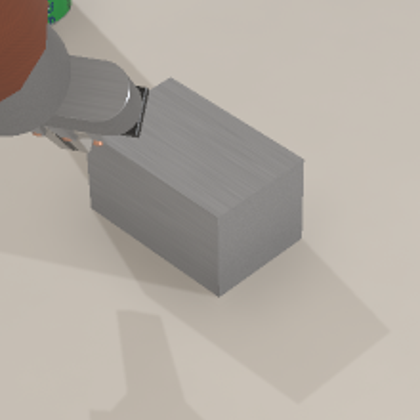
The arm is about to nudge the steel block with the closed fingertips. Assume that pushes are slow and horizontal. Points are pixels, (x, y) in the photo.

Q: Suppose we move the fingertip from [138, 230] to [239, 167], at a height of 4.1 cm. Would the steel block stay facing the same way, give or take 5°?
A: No.
